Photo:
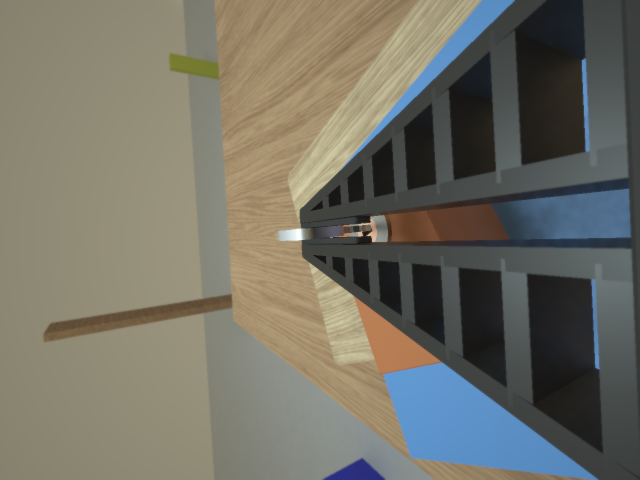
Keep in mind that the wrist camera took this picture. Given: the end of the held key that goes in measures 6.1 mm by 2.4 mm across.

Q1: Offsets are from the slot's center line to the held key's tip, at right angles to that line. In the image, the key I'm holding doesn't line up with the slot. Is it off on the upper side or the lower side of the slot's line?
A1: upper

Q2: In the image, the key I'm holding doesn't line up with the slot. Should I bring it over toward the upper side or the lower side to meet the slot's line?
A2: lower

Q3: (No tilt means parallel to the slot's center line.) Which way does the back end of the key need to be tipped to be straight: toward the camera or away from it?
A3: The back end needs to be tipped away from the camera.

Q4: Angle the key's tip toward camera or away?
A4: toward

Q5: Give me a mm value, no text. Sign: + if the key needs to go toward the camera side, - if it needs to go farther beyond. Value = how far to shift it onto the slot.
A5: -4.1

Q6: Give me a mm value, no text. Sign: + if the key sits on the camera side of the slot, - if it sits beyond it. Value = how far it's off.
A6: 4.1

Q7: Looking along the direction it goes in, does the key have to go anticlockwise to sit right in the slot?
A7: Yes
